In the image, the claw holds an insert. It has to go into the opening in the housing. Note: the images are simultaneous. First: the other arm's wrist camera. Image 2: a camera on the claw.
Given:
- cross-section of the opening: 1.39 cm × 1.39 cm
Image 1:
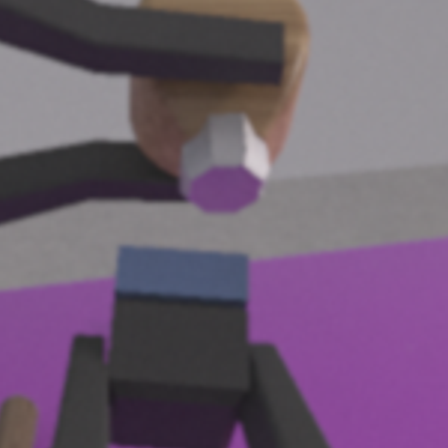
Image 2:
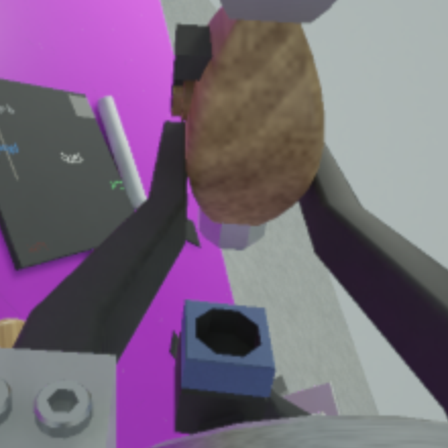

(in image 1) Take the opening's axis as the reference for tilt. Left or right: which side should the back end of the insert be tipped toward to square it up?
Right
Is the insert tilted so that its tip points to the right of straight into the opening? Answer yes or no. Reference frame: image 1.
yes
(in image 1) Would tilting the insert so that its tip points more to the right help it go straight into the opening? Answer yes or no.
no
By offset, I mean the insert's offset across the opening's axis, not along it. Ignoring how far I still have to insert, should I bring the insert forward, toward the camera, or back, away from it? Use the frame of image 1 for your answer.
I should bring it forward.
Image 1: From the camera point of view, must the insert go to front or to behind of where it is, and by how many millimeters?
To front, 2.9 mm
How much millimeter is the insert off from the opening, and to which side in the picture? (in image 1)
6.7 mm to the right
